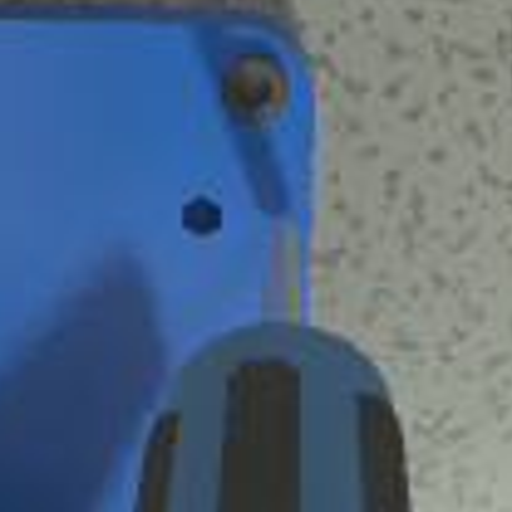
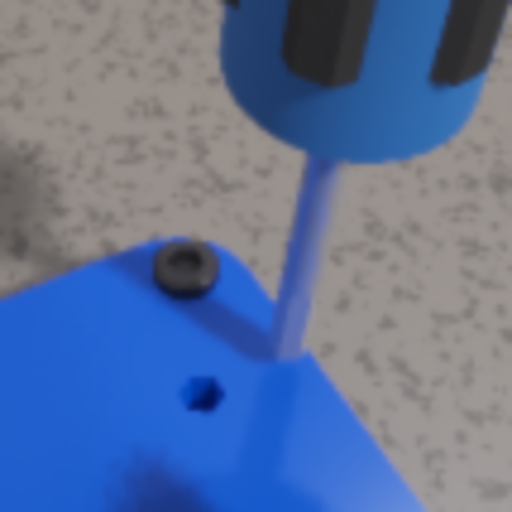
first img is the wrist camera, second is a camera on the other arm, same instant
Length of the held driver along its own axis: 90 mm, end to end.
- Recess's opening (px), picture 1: (201, 216)
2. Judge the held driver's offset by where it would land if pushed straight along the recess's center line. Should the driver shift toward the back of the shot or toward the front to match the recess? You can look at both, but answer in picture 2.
Toward the front
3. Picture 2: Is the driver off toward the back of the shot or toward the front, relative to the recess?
Toward the back
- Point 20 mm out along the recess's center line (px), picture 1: (179, 288)
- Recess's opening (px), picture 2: (201, 394)
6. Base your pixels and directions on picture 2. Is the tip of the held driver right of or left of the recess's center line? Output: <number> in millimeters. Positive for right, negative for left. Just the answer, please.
7.4
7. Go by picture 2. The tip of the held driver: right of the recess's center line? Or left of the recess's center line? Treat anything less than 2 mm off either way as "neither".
Right
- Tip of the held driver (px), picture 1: (282, 236)
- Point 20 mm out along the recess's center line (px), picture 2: (198, 240)
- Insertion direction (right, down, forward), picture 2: [-0.01, 0.63, 0.78]
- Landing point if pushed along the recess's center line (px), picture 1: (283, 227)
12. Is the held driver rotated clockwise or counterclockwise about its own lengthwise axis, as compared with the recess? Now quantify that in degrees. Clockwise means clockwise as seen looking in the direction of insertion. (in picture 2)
Hard to tell from this view: probably between 23° clockwise and 10° counterclockwise. I'd look again from closer, or from another side.
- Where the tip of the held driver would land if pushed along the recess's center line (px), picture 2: (286, 365)
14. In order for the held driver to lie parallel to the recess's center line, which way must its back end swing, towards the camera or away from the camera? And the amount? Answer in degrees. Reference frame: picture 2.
4° away
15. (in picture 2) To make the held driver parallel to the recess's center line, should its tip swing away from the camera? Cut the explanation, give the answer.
No
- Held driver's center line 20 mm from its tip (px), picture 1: (280, 334)
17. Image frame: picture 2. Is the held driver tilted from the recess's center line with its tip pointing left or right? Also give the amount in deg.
5° left
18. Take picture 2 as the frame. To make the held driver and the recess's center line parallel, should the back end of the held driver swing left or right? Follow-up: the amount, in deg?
5° left
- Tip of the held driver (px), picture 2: (287, 346)
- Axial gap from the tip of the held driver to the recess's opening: 2.7 mm
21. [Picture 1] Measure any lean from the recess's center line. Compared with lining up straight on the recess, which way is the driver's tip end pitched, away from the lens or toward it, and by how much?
Toward the lens, 5°
